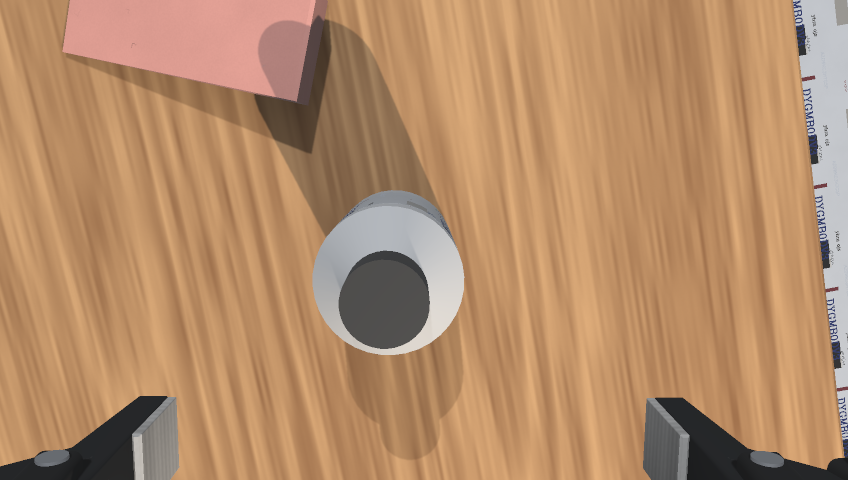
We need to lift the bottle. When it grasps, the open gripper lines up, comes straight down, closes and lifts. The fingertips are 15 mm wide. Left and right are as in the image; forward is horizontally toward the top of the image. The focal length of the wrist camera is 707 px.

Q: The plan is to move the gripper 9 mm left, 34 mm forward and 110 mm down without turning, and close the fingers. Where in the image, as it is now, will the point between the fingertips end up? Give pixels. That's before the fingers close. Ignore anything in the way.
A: (386, 208)

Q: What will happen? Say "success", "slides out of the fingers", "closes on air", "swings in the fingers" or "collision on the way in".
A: slides out of the fingers

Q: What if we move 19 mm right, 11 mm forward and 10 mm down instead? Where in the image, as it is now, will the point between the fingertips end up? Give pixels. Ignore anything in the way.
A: (503, 364)

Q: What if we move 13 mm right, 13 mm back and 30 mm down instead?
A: (466, 434)

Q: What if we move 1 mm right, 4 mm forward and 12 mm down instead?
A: (416, 392)

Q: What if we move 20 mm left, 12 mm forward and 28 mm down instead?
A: (328, 337)
